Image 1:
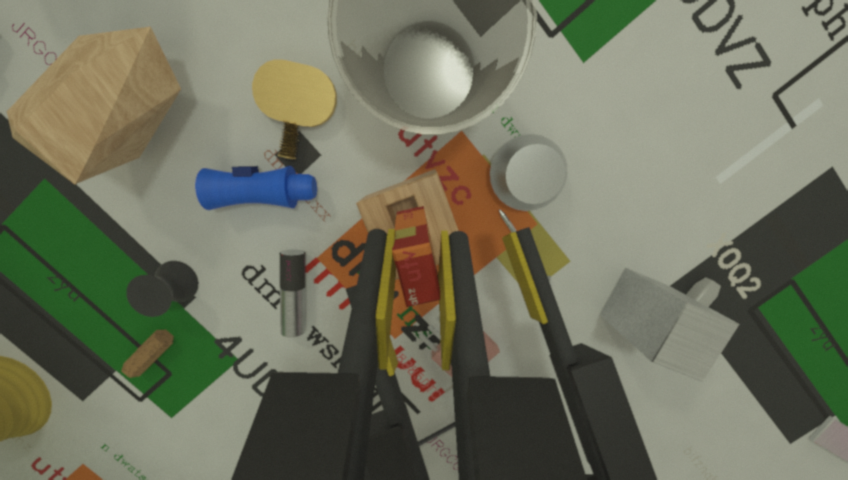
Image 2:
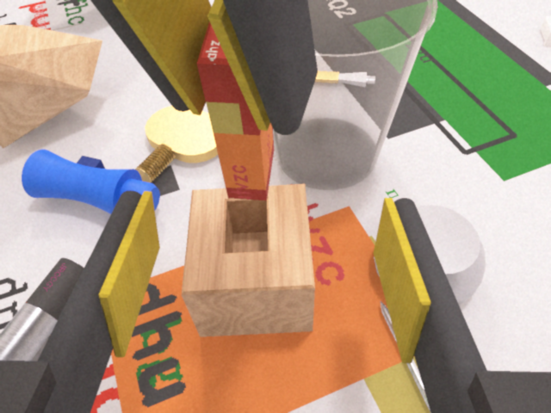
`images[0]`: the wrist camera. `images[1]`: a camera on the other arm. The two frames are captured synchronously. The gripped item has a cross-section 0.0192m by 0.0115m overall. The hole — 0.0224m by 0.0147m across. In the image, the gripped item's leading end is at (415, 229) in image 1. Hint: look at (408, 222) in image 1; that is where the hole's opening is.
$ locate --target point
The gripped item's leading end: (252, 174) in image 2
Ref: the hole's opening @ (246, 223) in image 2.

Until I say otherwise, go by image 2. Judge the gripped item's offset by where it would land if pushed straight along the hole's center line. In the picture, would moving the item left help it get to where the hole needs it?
Yes
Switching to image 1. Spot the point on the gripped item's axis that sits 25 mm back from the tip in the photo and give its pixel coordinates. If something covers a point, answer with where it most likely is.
(416, 248)
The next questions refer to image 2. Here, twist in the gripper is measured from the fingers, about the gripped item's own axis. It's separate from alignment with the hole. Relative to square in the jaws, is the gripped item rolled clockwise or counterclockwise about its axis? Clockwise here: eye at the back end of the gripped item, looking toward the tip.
counterclockwise
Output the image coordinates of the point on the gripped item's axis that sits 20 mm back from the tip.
(245, 130)
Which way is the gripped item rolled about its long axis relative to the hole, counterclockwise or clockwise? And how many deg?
8° clockwise
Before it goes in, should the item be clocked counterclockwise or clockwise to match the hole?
counterclockwise
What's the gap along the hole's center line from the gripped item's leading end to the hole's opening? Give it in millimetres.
25.5 mm
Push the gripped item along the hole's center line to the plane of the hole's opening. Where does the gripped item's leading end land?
(258, 223)
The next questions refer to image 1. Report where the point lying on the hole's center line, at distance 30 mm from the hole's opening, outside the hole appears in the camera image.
(405, 234)
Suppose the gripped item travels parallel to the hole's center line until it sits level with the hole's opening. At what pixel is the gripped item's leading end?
(416, 219)
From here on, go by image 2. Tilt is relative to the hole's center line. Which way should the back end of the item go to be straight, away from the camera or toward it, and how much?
Away from the camera, 5 degrees.
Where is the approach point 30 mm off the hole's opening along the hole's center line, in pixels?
(236, 165)
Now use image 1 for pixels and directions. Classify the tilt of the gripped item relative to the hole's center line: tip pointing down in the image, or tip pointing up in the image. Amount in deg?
5° up
